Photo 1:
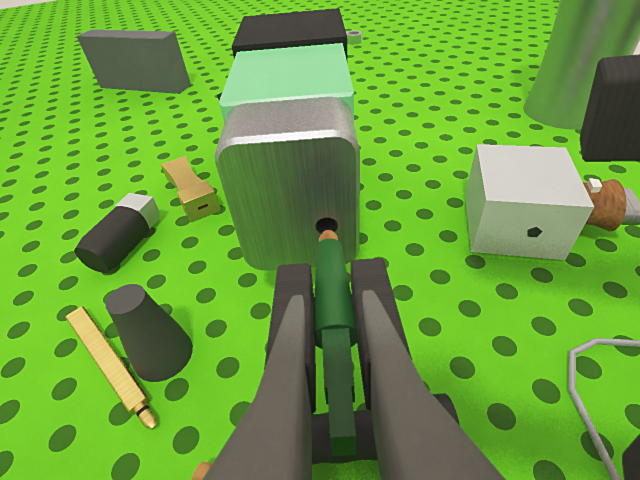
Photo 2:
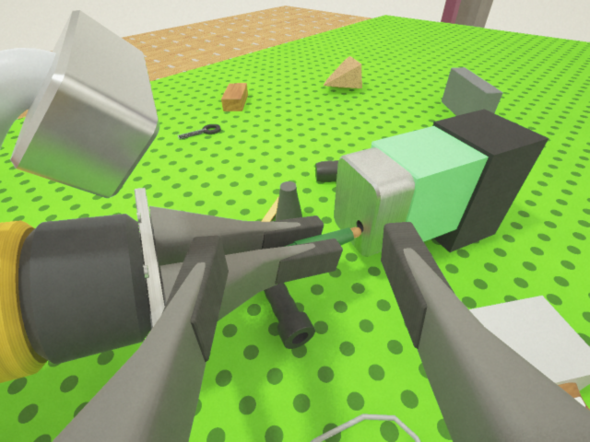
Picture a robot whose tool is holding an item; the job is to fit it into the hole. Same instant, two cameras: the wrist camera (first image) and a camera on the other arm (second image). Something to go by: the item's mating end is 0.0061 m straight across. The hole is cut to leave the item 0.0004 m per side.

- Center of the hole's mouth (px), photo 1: [326, 226]
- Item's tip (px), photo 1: [328, 234]
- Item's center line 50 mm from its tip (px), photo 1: [338, 370]
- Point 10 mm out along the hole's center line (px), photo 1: [328, 247]
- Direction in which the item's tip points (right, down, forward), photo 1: [-0.03, -0.70, 0.72]
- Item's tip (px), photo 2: [359, 230]
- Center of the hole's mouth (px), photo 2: [359, 226]
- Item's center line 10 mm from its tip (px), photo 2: [344, 235]
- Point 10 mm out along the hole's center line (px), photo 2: [345, 231]
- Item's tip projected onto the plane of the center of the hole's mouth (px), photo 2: [359, 230]
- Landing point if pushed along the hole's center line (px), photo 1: [328, 234]
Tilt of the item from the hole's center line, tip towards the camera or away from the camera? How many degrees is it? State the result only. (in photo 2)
0°
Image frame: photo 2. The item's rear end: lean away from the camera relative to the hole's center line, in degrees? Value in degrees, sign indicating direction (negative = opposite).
0
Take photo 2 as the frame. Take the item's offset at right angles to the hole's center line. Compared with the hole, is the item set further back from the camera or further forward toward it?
Further back
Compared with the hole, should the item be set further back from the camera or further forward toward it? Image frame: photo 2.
Further forward
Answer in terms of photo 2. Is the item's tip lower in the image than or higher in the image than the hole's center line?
Lower
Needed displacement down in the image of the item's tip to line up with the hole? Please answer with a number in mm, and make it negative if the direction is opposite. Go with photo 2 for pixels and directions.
-2.6
